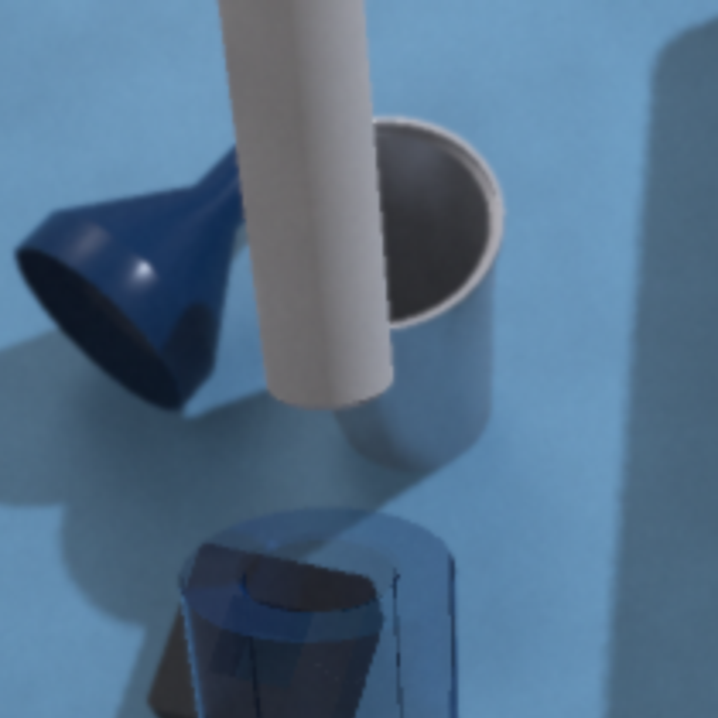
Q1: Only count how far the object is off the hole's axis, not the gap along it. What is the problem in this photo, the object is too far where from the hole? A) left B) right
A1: B
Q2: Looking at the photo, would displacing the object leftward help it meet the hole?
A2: Yes
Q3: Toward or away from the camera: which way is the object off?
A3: Away from the camera
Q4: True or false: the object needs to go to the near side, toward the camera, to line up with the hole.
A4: True
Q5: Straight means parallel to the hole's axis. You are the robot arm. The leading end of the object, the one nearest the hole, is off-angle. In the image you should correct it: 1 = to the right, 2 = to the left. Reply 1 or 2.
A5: 2
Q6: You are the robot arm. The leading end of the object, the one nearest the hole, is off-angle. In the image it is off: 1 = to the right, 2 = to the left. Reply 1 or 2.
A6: 1
